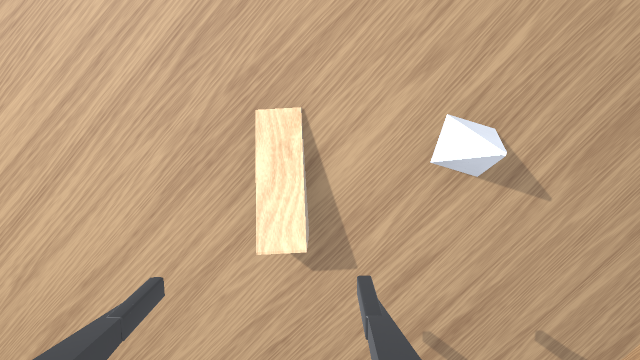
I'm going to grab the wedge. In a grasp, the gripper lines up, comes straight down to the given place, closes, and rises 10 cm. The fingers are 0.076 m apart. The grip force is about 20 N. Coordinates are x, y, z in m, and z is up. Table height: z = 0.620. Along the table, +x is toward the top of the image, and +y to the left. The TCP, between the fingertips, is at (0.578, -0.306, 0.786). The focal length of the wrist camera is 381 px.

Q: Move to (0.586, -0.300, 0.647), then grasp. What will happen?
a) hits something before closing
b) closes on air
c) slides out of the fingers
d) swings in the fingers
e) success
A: e

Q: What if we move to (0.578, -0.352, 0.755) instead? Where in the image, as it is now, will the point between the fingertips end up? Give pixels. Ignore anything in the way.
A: (368, 257)

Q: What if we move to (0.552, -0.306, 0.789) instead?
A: (260, 350)

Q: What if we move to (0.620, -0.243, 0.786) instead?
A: (92, 181)

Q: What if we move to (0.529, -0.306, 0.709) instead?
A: (283, 307)
